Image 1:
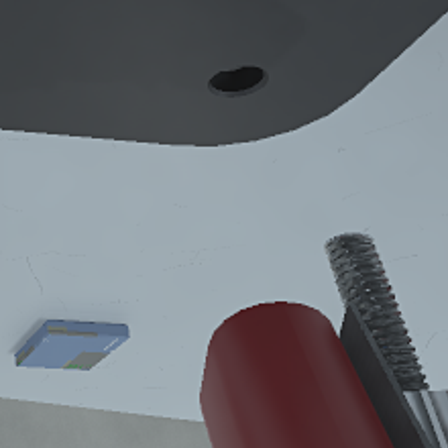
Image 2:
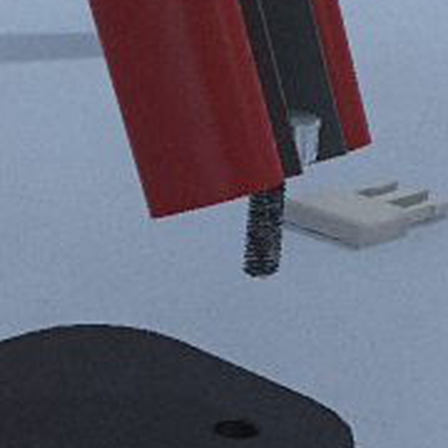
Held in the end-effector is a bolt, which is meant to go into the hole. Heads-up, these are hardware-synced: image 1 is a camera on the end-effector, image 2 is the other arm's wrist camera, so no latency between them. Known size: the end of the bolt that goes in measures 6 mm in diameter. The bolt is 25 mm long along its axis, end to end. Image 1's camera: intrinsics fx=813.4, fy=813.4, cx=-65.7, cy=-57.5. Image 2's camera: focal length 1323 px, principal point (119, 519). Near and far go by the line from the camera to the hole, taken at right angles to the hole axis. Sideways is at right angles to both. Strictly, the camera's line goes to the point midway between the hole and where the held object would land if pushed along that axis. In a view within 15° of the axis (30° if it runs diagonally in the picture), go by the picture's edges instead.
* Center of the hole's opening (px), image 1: (238, 82)
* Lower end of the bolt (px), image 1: (347, 242)
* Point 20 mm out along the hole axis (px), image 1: (275, 214)
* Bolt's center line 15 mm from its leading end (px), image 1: (394, 372)
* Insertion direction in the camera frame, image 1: [0.00, -0.75, 0.66]
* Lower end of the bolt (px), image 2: (261, 272)
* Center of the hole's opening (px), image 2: (235, 427)
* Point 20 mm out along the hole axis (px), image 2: (247, 314)
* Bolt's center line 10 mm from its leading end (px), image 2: (265, 211)
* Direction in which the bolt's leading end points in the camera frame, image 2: [-0.02, 0.87, 0.49]
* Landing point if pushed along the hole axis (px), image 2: (246, 409)
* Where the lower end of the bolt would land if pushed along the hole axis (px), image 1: (291, 73)
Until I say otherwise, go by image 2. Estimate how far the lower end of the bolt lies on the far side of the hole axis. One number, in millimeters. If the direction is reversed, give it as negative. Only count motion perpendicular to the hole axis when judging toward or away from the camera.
7.3
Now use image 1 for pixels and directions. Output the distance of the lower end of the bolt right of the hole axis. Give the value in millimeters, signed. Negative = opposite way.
7.4
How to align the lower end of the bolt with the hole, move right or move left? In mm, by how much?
Left, 7.4 mm
